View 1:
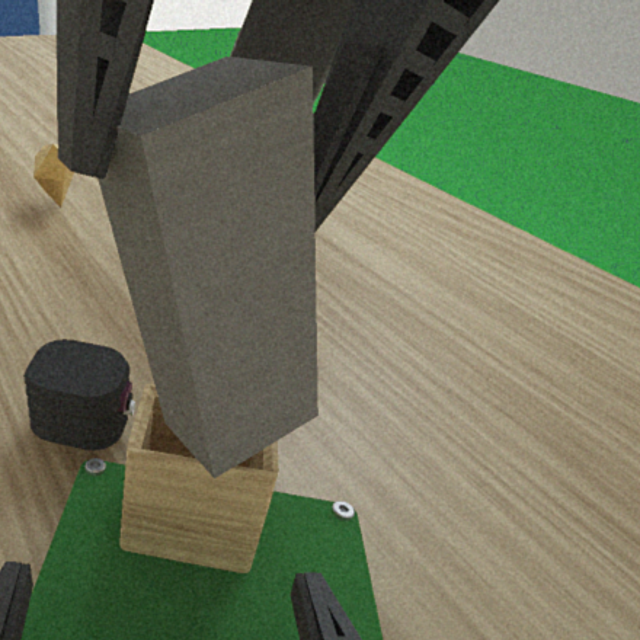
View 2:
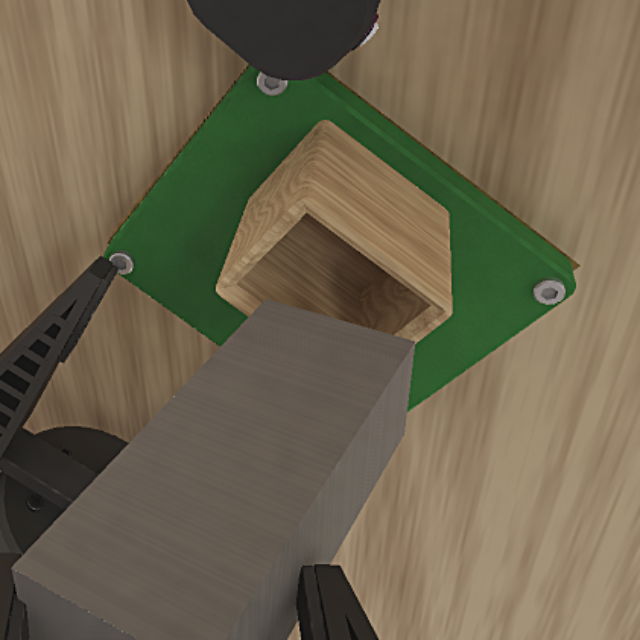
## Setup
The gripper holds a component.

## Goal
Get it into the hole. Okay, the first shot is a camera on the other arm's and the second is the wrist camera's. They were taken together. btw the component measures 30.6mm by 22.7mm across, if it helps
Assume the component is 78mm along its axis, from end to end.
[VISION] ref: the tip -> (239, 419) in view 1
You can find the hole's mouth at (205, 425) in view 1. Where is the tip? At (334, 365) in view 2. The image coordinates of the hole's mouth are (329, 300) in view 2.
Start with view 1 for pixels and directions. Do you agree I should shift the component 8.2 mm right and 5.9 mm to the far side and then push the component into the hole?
Not yet. That move goes the wrong way. Tilt the component's rear end 14° right and 10° to the far side, pivoting on its tip. Roll it 38° clockwise, as seen from its rear end. Move the component 8.2 mm left and 5.9 mm to the far side. Then slide it straight in.
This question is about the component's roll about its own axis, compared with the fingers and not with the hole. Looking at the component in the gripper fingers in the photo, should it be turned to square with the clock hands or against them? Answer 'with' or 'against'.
with
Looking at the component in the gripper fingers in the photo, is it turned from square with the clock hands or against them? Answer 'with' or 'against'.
against
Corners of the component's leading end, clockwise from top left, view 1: (165, 423), (260, 370), (318, 415), (214, 479)
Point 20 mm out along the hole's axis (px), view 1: (216, 364)
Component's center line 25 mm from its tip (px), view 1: (227, 343)
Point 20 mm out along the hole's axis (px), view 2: (318, 361)
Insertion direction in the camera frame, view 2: [0.28, -0.52, 0.80]
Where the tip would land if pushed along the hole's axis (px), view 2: (338, 339)
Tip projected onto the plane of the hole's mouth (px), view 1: (233, 445)
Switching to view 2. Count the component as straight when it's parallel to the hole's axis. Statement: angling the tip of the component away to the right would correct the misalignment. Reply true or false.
false
